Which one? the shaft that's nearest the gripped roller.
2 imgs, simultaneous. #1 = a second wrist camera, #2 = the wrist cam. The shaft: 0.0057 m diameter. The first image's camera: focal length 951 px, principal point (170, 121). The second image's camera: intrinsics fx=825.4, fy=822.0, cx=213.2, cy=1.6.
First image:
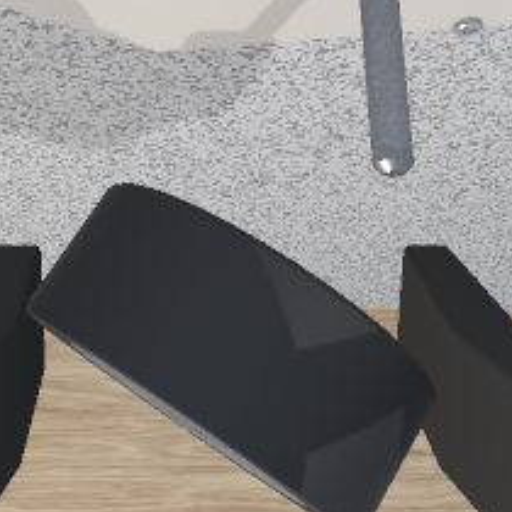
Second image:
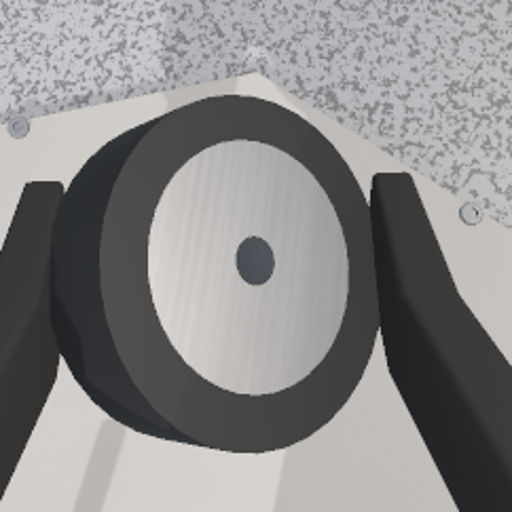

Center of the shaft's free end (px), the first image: (394, 174)
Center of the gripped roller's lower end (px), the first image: (265, 291)
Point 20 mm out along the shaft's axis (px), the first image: (406, 321)
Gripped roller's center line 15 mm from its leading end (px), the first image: (204, 389)
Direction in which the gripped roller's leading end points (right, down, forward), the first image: [0.55, -0.79, 0.27]
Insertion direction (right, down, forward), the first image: [0.00, -0.94, 0.35]
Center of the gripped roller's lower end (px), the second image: (186, 269)
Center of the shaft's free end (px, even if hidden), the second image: (92, 280)
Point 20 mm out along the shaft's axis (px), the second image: (72, 277)
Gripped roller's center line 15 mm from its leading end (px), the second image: (237, 263)
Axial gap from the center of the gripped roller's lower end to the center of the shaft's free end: 16.1 mm
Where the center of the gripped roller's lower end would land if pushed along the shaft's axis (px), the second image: (191, 273)
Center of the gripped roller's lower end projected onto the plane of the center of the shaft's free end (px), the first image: (261, 176)

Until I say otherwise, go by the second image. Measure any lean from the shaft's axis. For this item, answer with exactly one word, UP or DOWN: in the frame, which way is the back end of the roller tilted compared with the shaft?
UP

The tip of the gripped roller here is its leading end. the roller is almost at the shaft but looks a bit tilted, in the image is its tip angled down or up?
its tip is angled down.

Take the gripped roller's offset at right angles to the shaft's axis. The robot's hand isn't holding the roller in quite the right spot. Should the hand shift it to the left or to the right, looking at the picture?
It should shift it to the left.

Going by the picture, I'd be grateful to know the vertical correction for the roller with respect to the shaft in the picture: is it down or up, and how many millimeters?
Down, 1.3 mm

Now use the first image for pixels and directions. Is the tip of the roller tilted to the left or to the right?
The tip is tilted to the right.

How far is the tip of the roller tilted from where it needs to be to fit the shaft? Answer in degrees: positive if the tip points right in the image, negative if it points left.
+33°
